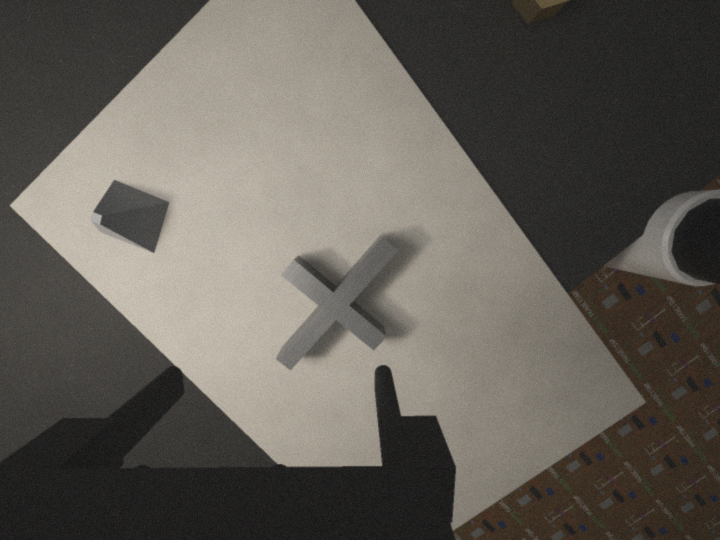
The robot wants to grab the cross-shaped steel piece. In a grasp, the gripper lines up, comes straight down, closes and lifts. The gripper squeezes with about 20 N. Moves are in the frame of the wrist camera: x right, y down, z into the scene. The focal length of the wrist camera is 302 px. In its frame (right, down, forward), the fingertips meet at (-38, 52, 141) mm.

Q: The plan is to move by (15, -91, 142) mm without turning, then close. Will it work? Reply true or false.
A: false
